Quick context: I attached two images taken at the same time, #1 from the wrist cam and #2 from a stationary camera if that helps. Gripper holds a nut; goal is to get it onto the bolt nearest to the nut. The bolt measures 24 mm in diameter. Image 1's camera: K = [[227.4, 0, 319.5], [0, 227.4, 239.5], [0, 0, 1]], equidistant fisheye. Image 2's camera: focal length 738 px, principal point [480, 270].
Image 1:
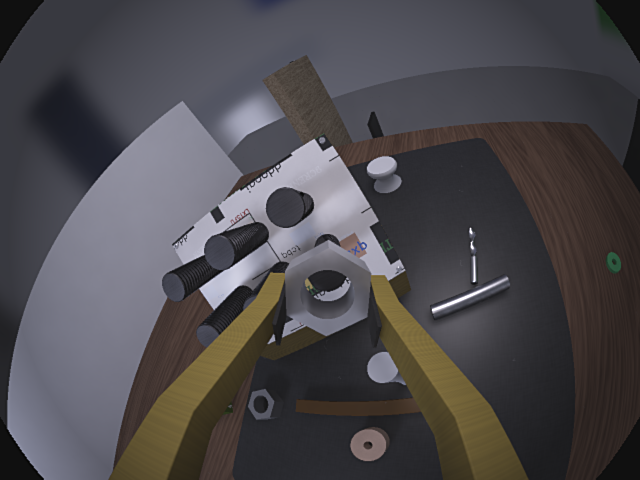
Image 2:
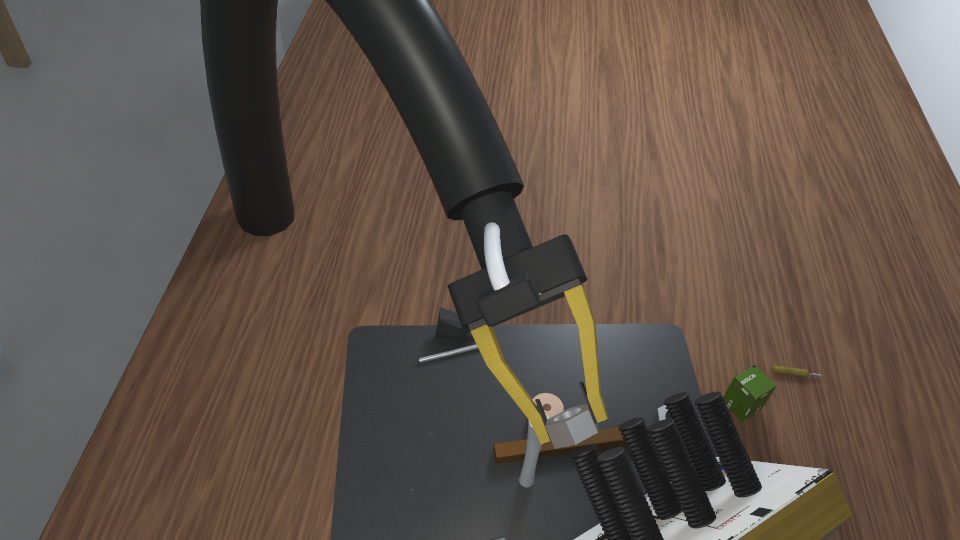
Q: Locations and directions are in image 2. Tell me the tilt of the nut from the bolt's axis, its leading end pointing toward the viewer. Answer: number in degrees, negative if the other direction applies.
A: 0
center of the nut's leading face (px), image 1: [327, 280]
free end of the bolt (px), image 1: [327, 274]
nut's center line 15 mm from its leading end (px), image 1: [327, 291]
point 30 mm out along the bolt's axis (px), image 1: [326, 294]
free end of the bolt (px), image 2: [582, 449]
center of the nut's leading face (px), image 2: [577, 437]
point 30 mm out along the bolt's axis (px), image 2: [568, 416]
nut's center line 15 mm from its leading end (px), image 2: [569, 420]
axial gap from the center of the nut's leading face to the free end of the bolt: 11.6 mm
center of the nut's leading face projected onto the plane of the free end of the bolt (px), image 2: [582, 450]
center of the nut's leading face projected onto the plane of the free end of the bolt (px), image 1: [327, 273]
